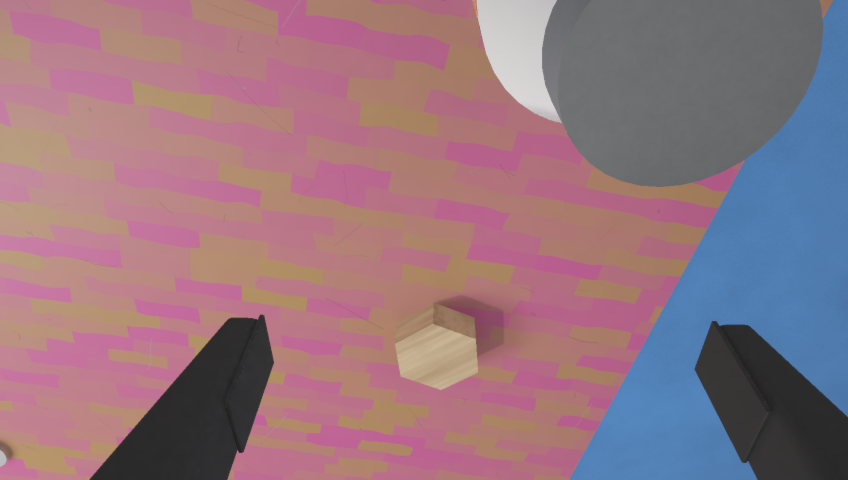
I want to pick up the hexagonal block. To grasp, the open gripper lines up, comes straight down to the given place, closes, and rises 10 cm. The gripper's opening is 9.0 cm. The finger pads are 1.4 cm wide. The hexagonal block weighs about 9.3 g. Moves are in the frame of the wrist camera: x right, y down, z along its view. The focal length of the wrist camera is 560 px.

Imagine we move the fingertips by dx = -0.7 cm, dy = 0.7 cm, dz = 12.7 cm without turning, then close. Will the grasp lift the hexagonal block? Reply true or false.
false
